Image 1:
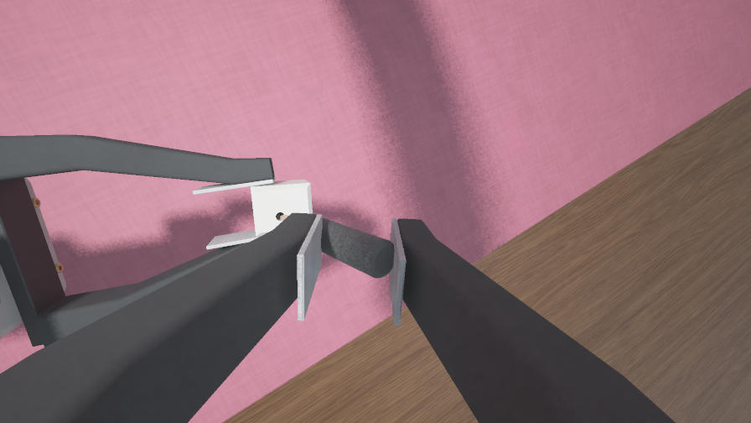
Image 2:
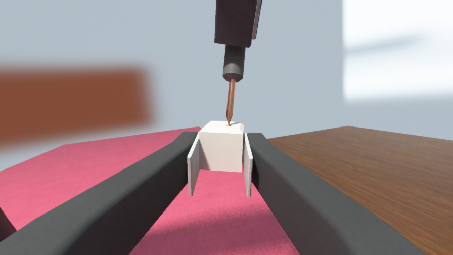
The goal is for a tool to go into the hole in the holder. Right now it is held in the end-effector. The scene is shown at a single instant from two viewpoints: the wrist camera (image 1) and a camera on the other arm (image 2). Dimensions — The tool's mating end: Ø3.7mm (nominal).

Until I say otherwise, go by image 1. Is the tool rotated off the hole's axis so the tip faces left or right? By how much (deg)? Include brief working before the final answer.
Tip at (280, 216)
50 mm back along its center line: (335, 239)
If it were straight, that would be at (290, 242)
The difference has a component of 46.2 px right
At about 2.87 px/mm, that's 46.2 / 2.87 = 16.1 mm
Its tail end leans asin(16.1 / 50) = 19° that way, so its tip points left
Final answer: Left, 19°
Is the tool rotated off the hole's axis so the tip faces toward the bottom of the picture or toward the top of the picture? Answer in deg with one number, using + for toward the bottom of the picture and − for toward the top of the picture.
-1
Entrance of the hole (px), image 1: (280, 216)
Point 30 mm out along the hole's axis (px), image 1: (285, 230)
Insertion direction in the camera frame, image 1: [-0.33, -0.18, 0.93]
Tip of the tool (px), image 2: (228, 124)
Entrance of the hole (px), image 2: (228, 125)
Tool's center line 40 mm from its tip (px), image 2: (234, 59)
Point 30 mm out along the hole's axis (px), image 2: (230, 71)
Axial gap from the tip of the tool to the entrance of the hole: 0.2 mm
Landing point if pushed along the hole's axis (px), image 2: (228, 125)
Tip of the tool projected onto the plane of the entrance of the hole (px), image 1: (279, 216)
